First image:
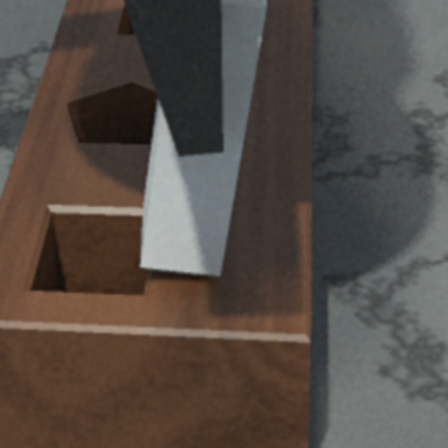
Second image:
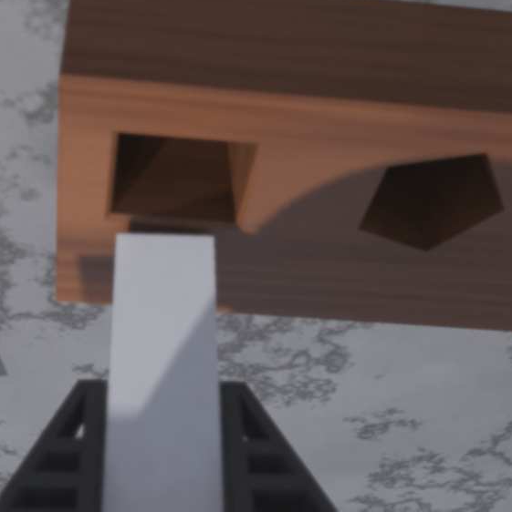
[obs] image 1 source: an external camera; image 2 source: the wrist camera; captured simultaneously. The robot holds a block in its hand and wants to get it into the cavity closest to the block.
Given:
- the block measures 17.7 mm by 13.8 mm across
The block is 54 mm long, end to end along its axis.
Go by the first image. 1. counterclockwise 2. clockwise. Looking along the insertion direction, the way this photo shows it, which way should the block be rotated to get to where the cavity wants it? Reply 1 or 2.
2
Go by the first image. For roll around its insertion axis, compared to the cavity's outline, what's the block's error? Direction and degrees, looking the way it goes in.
Counterclockwise 5°
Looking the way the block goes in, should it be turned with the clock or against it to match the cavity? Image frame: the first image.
With it
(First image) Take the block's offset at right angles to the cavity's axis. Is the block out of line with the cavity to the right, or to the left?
right
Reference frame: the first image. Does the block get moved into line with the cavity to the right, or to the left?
left
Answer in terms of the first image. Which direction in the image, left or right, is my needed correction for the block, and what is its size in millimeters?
Left, 15 mm
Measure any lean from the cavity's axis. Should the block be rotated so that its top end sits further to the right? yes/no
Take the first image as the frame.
no
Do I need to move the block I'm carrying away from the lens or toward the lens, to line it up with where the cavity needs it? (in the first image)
I need to move it away from the lens.
